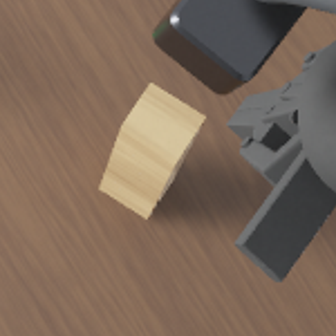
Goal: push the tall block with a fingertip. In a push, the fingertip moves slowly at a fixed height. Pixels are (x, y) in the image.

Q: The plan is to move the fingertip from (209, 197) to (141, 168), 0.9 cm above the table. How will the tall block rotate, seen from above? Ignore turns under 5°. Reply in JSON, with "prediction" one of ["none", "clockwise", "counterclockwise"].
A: {"prediction": "counterclockwise"}
